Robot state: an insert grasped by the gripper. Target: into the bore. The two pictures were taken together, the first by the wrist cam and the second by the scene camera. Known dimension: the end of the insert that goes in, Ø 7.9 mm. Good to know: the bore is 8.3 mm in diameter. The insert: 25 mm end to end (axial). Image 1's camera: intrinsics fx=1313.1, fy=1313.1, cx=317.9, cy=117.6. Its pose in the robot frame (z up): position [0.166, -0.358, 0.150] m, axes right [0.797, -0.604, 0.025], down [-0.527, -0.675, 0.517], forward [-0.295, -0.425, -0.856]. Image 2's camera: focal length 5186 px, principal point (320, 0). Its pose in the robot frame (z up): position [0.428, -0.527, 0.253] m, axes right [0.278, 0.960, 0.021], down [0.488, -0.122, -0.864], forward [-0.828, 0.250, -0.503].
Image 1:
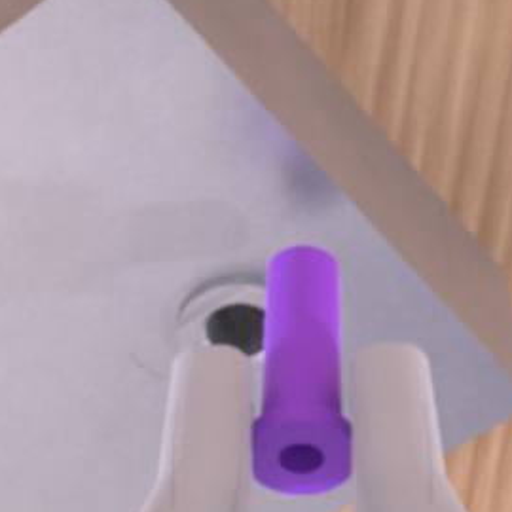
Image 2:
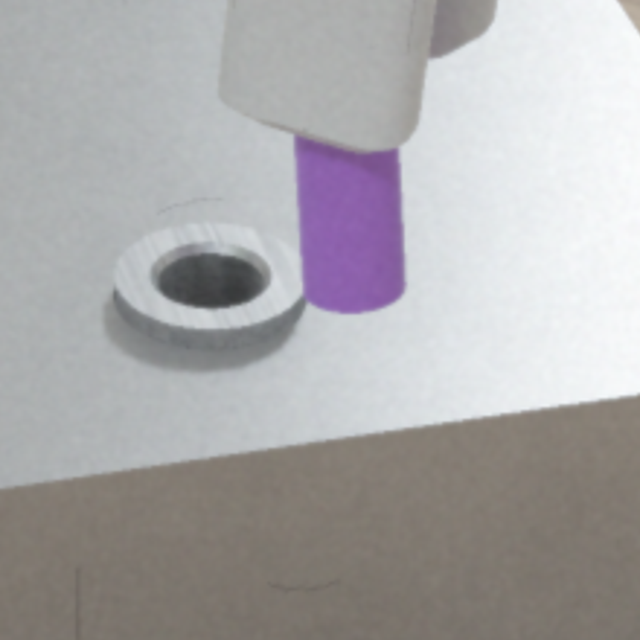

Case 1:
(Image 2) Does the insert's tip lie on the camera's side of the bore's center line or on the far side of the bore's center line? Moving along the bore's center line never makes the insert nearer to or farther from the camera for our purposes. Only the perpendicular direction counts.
Camera's side
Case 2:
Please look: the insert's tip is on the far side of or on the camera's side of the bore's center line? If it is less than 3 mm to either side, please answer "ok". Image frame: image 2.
Camera's side
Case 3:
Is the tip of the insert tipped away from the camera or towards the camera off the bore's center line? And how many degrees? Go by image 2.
3.0° towards
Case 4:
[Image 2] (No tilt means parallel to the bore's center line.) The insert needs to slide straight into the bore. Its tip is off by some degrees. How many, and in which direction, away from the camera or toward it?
3.0 degrees, toward the camera.
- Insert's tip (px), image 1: (303, 272)
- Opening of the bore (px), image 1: (239, 334)
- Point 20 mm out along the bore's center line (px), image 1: (235, 457)
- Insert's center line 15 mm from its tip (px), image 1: (302, 375)
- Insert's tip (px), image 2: (354, 287)
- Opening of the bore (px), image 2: (210, 275)
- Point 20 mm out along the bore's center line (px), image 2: (213, 56)
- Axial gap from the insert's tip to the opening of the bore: 7 mm
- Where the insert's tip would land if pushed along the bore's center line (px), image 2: (352, 366)
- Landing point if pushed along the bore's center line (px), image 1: (302, 233)
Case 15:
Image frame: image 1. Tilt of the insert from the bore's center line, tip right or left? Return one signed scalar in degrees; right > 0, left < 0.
1.2
